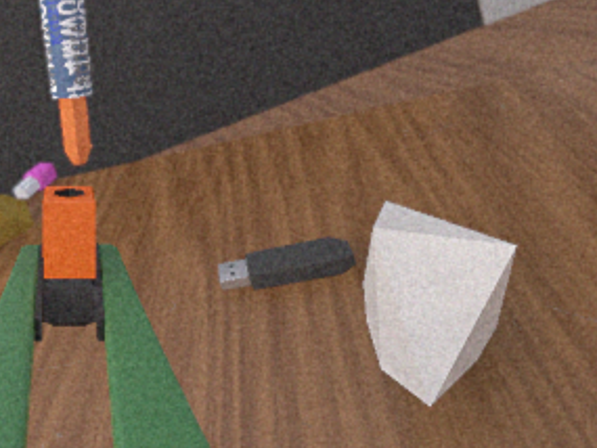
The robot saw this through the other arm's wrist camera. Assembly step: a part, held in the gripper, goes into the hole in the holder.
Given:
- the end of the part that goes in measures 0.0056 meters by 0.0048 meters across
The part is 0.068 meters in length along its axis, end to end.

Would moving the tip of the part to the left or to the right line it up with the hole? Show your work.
Leading end at (79, 162), hole at (69, 192)
Gap along the axis ≈ 4.6 mm
Pushed straight in, it lands at (79, 186)
Its miss has a component of 10.5 px to the right
Scale that way ≈ 5.32 px/mm
Offset = 10.5 / 5.32 = 2.0 mm
Final answer: Left
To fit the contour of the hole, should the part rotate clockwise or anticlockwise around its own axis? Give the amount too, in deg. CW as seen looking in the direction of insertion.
Hard to tell from this view: somewhere between 26 deg clockwise and 8 deg anticlockwise. I'd look again from closer, or from another side.
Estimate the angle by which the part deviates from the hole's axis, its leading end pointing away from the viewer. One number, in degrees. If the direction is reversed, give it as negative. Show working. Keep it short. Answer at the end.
If it were straight, the part would be seen about 77° from end-on
It's seen about 77° from end-on
Its rear end leans 77 - 77 = 0°
Final answer: 0
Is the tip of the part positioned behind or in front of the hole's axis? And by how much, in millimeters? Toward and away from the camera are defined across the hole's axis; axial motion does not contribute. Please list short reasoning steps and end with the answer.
Leading end at (79, 162), hole at (69, 192)
Gap along the axis ≈ 4.6 mm
Pushed straight in, it lands at (79, 186)
Its miss has a component of 6.3 px away from the viewer
Scale that way ≈ 1.48 px/mm
Offset = 6.3 / 1.48 = 4.3 mm
Final answer: Behind, 4.3 mm
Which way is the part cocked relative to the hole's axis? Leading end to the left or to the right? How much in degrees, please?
Right, 6 deg
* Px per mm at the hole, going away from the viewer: 1.5
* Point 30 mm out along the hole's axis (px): (68, 28)
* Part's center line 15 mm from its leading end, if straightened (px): (79, 84)
